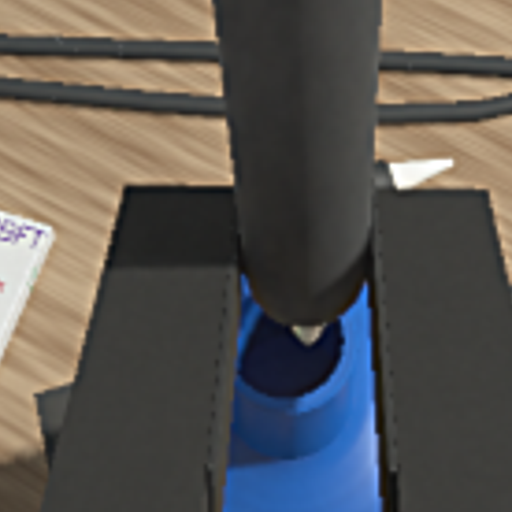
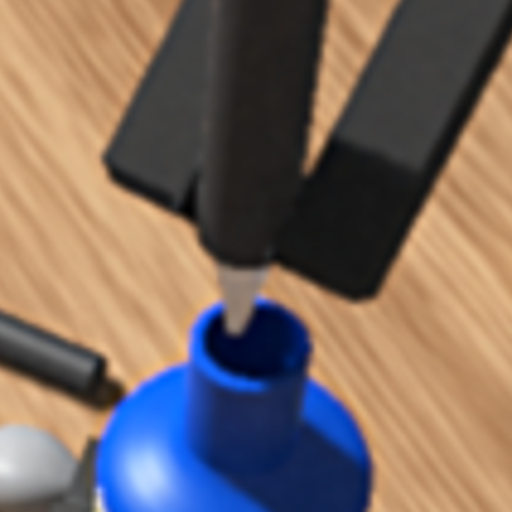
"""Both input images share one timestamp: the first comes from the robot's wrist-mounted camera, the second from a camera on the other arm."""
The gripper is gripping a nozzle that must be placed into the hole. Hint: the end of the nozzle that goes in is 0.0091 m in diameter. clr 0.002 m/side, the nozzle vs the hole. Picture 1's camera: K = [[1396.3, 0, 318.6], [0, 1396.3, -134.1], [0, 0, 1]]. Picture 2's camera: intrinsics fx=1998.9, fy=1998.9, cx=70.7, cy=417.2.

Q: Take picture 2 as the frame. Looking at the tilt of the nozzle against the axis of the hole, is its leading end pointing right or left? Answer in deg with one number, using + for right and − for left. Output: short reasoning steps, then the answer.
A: Leading end at (235, 328)
50 mm back along its center line: (266, 49)
If it were straight, that would be at (268, 41)
The difference has a component of 1.0 px left
At about 9.07 px/mm, that's 1.0 / 9.07 = 0.1 mm
Its tail end leans asin(0.1 / 50) = 0° that way
=> 0
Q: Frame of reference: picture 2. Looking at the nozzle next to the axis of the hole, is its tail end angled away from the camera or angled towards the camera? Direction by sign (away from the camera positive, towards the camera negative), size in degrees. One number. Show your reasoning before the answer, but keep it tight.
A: Leading end at (235, 328)
50 mm back along its center line: (266, 49)
If it were straight, that would be at (268, 41)
The difference has a component of 8.2 px towards the camera
At about 6.19 px/mm, that's 8.2 / 6.19 = 1.3 mm
Its tail end leans asin(1.3 / 50) = 1° that way, so its leading end points away from the camera
=> -1
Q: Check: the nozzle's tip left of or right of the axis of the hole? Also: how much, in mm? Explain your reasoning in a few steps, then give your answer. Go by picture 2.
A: Leading end at (235, 328), hole at (251, 341)
Gap along the axis ≈ 1.0 mm
Pushed straight in, it lands at (234, 333)
Its miss has a component of 17.8 px left
Scale that way ≈ 7.66 px/mm
Offset = 17.8 / 7.66 = 2.3 mm
=> Left, 2.3 mm
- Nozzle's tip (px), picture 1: (308, 335)
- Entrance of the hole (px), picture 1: (286, 339)
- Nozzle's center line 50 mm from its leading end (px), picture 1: (301, 122)
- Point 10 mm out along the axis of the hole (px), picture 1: (284, 308)
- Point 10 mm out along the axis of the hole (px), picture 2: (258, 291)
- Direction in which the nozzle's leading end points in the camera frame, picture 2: [0.00, 0.58, 0.81]
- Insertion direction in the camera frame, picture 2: [-0.01, 0.60, 0.80]
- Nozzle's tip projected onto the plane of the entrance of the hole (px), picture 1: (308, 338)
